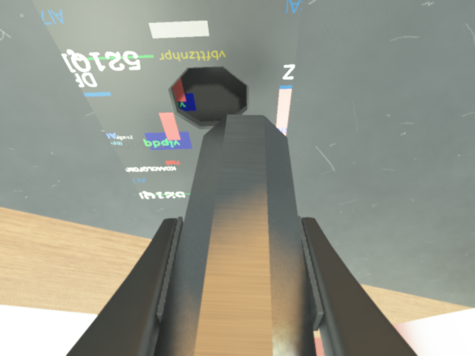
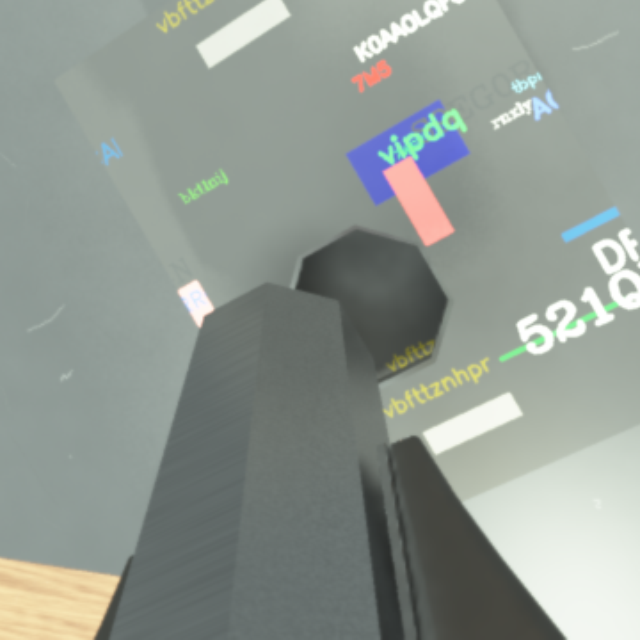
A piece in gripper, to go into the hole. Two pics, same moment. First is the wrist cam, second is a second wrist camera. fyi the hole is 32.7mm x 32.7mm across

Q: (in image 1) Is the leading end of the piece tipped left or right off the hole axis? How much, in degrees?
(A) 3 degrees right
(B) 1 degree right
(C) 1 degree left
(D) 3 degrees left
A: A

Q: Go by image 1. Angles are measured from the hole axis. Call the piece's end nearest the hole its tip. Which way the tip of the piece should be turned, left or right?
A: It should be turned to the left.

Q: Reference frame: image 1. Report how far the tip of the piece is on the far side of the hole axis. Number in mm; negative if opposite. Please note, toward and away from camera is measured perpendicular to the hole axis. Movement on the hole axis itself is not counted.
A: 2.2

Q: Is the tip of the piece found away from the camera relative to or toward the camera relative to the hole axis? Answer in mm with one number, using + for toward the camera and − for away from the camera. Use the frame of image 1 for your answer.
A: -2.2

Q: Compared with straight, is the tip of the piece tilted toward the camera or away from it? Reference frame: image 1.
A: The tip is tilted 12° away from the camera.

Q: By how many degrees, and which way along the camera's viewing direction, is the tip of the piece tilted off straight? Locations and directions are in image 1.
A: 12° away from the camera

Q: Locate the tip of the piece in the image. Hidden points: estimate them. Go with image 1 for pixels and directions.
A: (245, 149)

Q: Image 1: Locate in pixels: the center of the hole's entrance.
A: (210, 101)

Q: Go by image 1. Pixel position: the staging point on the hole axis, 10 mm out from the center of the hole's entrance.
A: (209, 116)

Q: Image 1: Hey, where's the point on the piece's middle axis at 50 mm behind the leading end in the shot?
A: (240, 255)

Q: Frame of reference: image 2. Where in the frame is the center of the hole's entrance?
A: (366, 309)

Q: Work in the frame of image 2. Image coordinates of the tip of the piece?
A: (279, 366)

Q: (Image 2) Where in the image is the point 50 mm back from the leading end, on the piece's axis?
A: (268, 569)

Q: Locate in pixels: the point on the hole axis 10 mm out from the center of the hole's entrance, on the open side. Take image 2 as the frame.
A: (363, 322)

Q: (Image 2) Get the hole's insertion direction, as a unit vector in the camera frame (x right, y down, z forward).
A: [0.19, -0.14, 0.97]

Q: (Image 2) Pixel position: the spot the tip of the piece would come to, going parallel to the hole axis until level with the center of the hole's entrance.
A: (299, 326)

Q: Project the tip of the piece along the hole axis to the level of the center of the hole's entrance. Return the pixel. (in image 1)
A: (243, 105)

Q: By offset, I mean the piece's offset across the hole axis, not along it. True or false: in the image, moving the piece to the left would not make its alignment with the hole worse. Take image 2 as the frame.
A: False

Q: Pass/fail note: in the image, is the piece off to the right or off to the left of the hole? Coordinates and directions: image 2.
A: Off to the left
